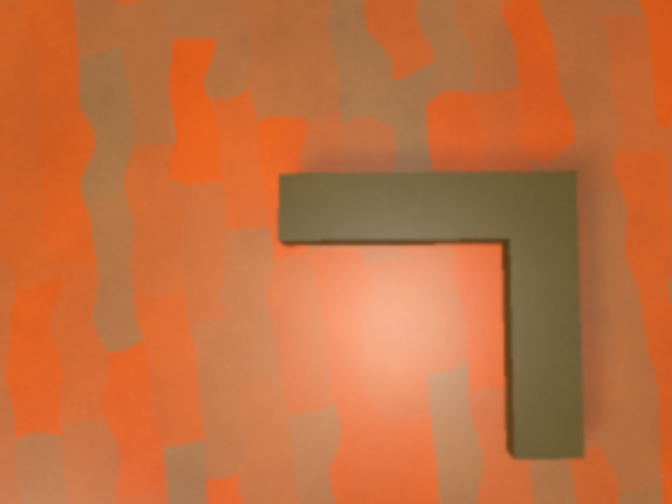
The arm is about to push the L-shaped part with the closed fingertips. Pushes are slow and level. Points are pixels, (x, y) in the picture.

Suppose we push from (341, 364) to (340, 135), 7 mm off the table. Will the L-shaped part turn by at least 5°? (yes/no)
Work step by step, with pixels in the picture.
In the picture, it goes mostly up.
The center of mass is at (474, 266).
The push's line passes left of the center of mass.
Pushing up, left of the center of mass, turns it clockwise.
Answer: yes
